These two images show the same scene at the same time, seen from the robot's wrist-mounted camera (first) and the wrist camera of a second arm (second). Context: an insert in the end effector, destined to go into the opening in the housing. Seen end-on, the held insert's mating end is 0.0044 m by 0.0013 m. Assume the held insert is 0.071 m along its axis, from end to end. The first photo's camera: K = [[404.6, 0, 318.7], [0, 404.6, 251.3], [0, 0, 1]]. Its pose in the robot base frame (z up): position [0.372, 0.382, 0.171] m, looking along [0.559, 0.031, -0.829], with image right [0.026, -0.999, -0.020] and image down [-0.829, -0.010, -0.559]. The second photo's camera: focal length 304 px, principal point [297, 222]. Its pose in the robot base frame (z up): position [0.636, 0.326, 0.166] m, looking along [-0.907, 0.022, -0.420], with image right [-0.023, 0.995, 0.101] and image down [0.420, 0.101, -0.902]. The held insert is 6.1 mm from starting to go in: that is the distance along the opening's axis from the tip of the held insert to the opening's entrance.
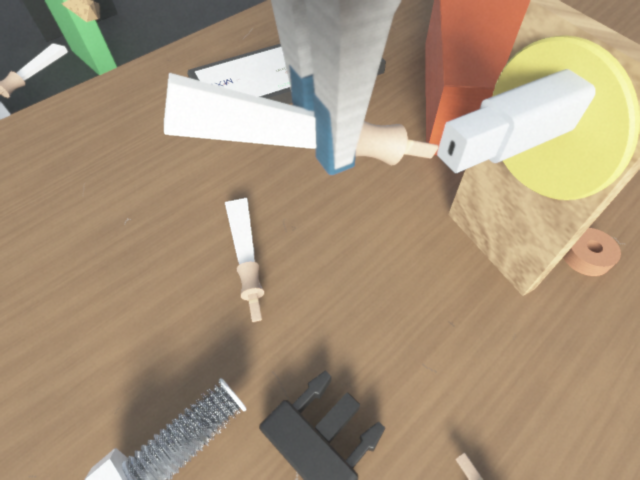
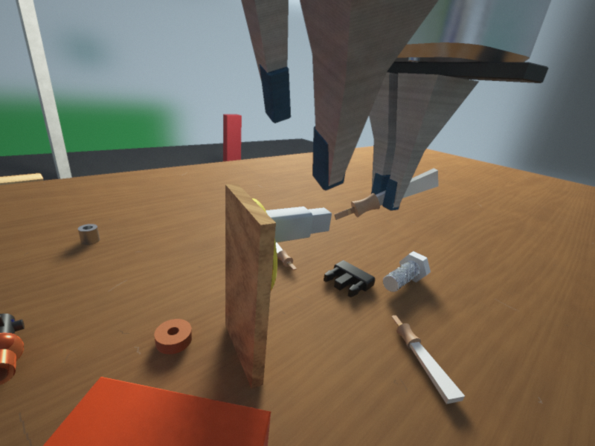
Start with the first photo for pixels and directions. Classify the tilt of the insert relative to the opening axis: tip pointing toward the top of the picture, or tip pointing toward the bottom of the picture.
down

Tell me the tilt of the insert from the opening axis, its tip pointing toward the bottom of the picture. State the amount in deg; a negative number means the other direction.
24.7

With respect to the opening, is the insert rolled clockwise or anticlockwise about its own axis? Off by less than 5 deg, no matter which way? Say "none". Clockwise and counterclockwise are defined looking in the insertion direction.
none

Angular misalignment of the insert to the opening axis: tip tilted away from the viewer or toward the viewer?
away

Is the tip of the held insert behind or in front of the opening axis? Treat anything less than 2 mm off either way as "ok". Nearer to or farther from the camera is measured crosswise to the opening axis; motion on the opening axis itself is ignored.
ok

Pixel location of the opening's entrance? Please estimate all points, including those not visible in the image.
[451, 148]

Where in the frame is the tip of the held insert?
[433, 151]

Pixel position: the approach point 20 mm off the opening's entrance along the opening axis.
[392, 172]

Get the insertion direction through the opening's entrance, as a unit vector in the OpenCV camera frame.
[0.89, -0.39, 0.24]

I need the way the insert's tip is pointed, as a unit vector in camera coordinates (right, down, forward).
[0.90, 0.03, 0.43]

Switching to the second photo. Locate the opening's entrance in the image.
[326, 219]

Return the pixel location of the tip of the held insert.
[335, 217]

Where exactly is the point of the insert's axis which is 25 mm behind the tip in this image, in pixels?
[371, 202]

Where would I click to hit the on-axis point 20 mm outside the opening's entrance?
[351, 216]

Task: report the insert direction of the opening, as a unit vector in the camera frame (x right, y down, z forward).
[-0.88, 0.12, -0.46]

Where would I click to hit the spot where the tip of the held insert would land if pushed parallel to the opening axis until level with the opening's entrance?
[326, 218]

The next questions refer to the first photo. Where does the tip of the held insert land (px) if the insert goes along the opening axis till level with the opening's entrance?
[451, 144]
